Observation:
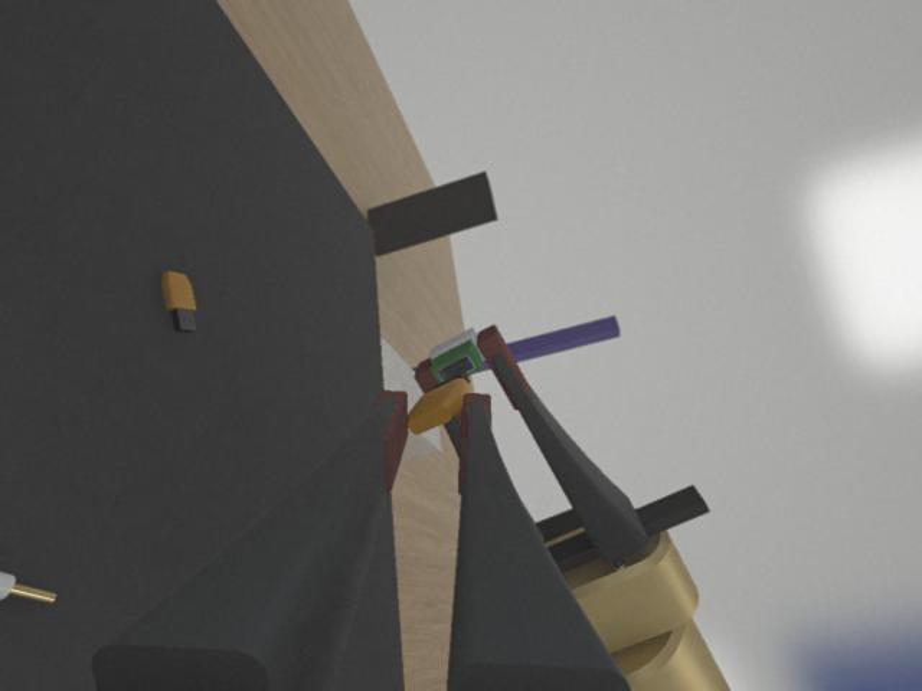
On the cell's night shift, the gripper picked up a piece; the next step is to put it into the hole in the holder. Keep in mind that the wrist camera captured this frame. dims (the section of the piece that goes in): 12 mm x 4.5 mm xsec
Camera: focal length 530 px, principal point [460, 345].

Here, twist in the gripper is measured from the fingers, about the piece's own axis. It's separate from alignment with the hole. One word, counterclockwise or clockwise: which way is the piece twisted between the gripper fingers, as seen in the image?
counterclockwise
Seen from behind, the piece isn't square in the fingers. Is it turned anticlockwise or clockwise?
anticlockwise
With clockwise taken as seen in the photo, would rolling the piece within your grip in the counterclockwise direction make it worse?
Yes
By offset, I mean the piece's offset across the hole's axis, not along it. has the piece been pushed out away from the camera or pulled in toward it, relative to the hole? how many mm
pushed out away from the camera, 2.6 mm
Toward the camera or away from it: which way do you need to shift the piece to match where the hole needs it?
Toward
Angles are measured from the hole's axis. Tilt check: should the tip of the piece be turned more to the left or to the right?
left
